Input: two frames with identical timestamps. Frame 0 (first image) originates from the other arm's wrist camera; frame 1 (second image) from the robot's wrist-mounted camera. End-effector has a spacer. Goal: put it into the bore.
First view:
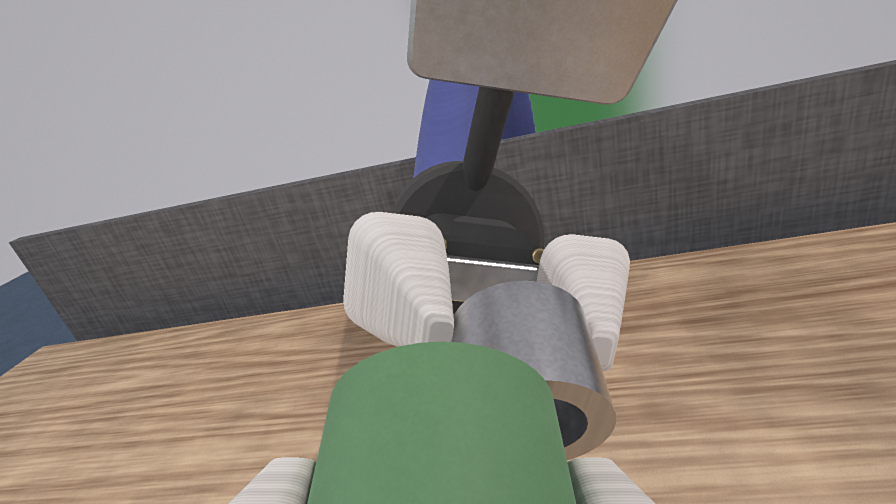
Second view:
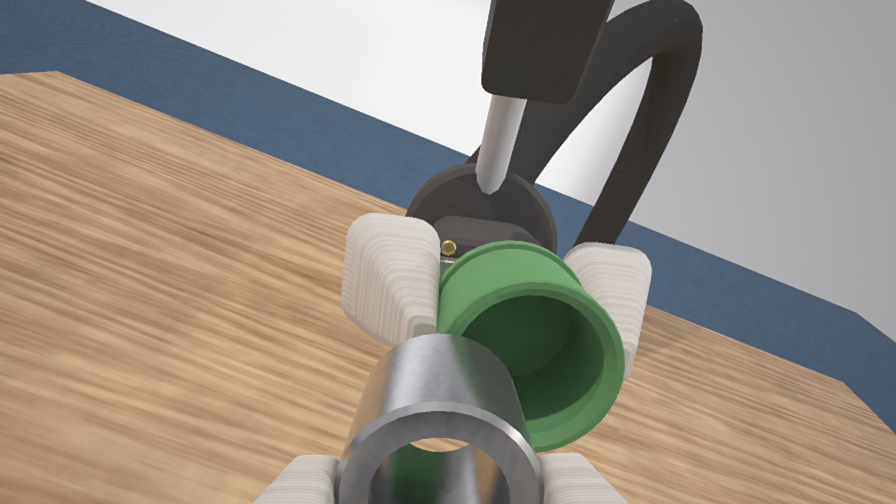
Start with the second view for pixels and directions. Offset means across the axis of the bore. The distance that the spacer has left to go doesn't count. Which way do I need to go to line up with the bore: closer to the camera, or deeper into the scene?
Closer to the camera.

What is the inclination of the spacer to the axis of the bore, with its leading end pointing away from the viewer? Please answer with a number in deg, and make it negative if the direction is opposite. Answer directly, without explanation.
+1

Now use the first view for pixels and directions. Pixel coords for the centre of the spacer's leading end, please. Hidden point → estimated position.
(532, 428)

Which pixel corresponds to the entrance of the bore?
(441, 412)

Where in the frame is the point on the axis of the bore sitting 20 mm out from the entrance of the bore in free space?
(441, 328)

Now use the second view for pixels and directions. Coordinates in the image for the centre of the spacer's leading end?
(439, 406)

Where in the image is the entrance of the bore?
(530, 371)

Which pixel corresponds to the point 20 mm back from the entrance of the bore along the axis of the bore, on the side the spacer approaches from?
(554, 430)

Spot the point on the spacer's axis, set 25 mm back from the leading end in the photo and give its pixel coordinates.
(439, 495)

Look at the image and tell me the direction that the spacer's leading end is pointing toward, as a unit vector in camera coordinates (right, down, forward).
[0.00, -0.22, 0.98]

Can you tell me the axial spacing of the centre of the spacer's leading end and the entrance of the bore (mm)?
2 mm

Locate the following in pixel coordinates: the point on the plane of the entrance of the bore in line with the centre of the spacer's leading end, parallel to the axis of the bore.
(439, 400)

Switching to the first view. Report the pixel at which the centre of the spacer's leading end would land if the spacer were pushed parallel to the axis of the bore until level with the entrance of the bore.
(534, 438)

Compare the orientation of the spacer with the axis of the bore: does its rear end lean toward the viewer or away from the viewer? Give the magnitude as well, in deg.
toward, 1 degree
